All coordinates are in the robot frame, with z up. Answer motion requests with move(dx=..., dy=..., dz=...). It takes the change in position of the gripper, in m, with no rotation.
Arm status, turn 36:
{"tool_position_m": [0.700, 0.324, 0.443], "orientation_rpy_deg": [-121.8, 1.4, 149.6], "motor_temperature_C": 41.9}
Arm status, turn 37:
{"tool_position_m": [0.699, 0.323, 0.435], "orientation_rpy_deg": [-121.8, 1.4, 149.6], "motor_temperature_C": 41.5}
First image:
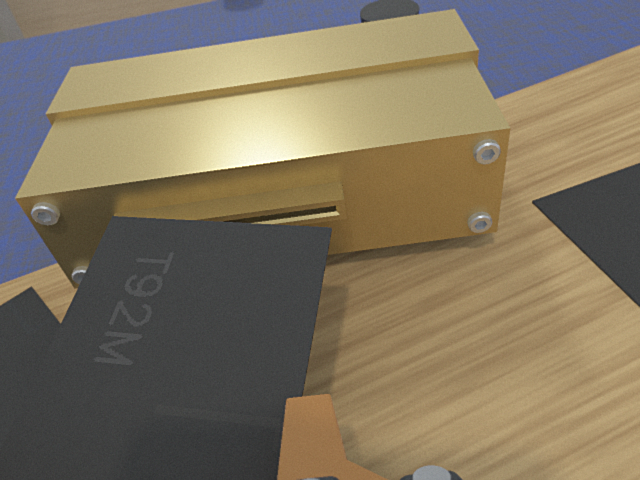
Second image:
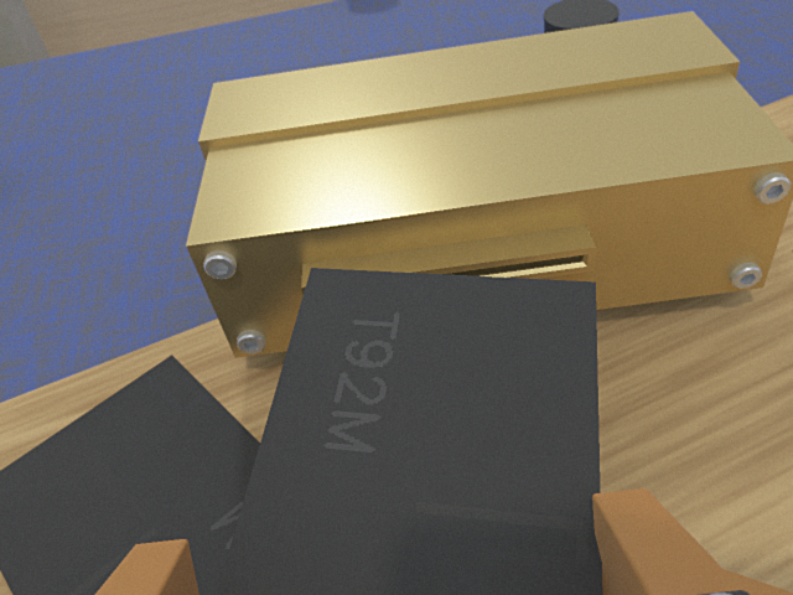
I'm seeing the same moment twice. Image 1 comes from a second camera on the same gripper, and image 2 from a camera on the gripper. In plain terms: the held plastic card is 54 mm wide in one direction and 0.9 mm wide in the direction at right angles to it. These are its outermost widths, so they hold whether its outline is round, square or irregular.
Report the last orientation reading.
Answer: [-121.8, 1.4, 149.6]

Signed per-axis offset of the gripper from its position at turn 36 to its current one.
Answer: [-0.001, -0.001, -0.008]
